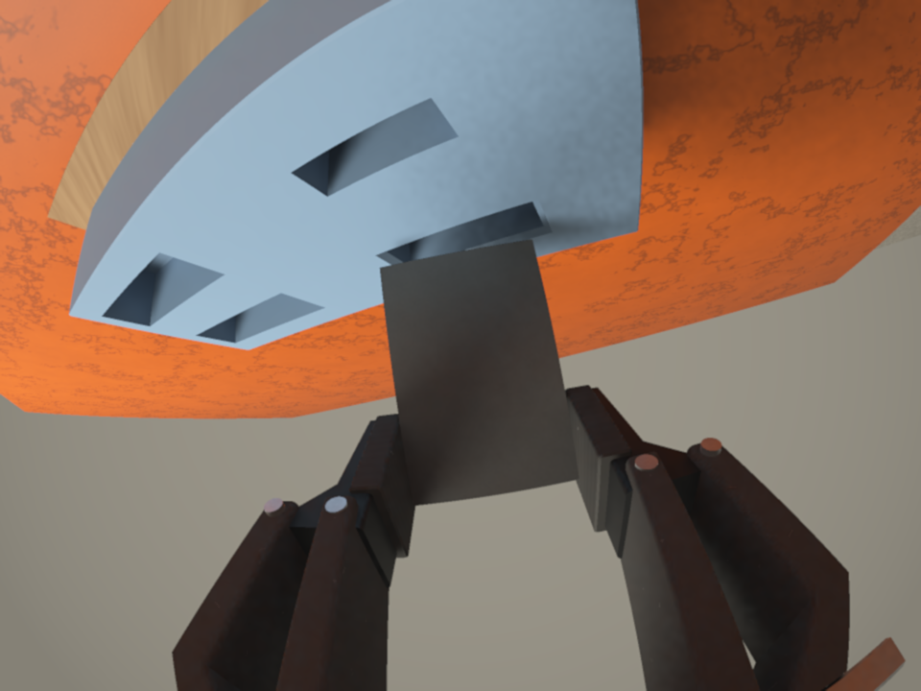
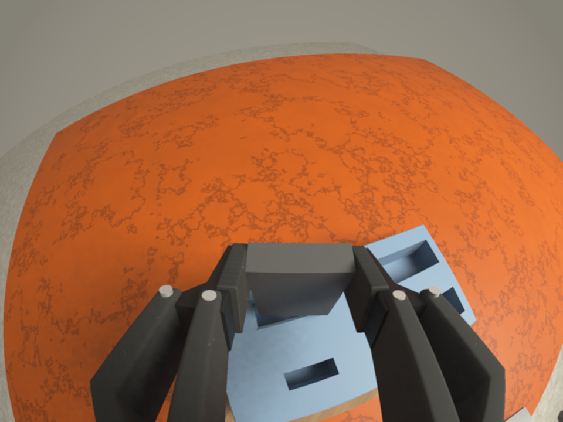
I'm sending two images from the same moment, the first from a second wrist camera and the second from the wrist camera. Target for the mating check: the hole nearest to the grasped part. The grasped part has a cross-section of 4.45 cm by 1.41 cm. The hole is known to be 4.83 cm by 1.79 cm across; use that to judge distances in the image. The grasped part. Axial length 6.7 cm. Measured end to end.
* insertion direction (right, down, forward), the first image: [-0.15, -0.97, 0.21]
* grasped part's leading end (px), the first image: (457, 261)
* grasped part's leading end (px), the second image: (293, 305)
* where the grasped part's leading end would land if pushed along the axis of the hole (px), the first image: (454, 241)
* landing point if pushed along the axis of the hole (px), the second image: (293, 308)
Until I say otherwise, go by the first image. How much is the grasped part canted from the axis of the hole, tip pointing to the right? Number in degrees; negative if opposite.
-1
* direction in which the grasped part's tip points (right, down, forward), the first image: [-0.16, -0.97, 0.17]
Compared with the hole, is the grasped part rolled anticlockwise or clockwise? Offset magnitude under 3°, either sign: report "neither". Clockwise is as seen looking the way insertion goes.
clockwise
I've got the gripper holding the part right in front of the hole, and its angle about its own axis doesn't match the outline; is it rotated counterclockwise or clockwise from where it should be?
It's rotated 18° clockwise from where it should be.
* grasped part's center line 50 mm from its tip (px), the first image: (486, 429)
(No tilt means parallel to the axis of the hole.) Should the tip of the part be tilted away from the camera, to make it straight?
Yes
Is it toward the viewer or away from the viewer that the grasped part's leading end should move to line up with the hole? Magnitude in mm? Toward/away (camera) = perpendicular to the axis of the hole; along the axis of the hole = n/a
away, 1.7 mm
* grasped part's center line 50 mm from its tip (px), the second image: (298, 275)
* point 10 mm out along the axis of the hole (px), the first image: (470, 270)
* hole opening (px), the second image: (288, 305)
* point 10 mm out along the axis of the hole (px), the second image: (289, 302)
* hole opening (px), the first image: (465, 241)
